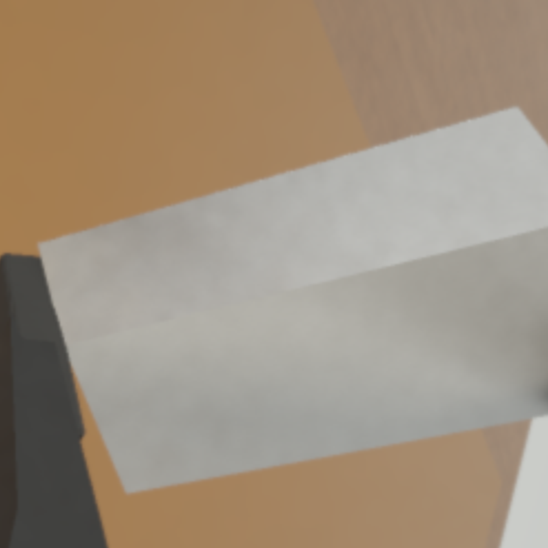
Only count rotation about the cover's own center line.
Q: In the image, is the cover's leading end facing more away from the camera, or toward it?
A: away
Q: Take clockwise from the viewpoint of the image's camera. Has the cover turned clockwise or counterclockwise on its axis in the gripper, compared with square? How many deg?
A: counterclockwise, 30°
